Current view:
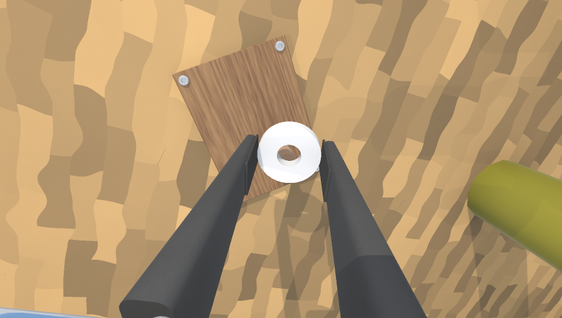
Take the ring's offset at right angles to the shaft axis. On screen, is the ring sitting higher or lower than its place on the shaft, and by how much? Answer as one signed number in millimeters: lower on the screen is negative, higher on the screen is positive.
+10.2 mm

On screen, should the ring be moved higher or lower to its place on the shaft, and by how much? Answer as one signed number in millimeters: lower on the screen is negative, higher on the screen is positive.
-10.2 mm

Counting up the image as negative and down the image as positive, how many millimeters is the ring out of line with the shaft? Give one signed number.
-10.2 mm

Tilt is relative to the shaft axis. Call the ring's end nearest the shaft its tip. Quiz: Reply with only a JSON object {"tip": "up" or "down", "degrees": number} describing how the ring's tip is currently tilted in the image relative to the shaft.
{"tip": "up", "degrees": 6.1}

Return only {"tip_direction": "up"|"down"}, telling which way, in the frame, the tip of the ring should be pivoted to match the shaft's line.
{"tip_direction": "down"}

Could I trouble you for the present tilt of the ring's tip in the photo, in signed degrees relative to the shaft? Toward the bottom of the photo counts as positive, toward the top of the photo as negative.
-6.1°

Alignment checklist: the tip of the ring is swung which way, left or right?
right

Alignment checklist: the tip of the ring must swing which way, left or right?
left

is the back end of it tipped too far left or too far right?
left
